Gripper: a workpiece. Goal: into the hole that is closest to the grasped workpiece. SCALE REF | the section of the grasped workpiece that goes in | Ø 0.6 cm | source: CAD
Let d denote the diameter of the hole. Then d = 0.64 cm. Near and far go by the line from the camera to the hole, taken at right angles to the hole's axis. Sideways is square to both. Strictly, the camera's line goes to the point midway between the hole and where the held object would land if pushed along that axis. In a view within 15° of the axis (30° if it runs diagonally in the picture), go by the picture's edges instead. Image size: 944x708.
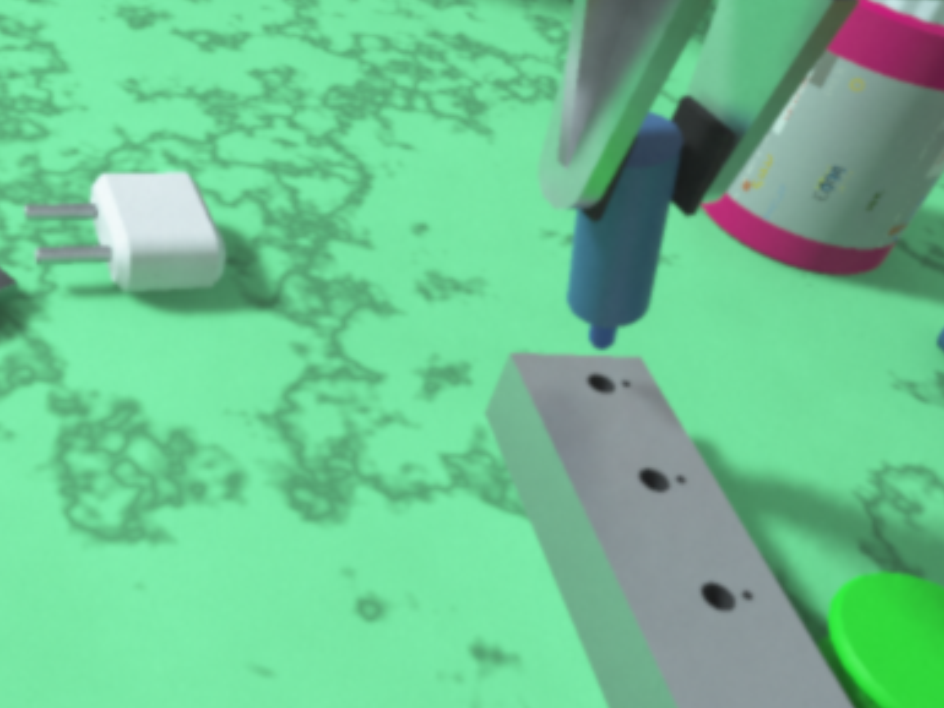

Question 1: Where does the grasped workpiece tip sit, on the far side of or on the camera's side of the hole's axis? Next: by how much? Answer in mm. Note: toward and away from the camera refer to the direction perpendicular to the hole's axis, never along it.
0 mm
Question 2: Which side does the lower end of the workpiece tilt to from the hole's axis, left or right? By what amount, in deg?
Right, 11°
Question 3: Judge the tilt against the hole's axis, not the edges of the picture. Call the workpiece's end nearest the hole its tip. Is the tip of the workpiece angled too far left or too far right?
Too far right
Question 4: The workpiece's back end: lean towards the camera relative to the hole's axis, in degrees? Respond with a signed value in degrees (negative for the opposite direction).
16
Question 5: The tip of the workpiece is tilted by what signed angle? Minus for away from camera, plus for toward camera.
-16°
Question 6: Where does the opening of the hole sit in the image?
[601, 383]
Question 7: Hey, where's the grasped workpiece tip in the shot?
[601, 342]
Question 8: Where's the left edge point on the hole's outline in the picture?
[588, 377]
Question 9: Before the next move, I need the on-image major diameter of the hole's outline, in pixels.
29 px
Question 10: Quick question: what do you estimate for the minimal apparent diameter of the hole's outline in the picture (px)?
16 px
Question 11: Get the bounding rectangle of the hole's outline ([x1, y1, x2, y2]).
[587, 374, 614, 393]
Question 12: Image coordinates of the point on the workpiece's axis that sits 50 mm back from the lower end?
[628, 165]
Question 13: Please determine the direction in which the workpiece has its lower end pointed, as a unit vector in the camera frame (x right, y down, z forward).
[0.13, 0.63, 0.76]
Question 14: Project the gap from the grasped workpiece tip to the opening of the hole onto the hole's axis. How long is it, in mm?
10 mm
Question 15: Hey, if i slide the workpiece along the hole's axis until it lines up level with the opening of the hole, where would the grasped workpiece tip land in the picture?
[585, 375]
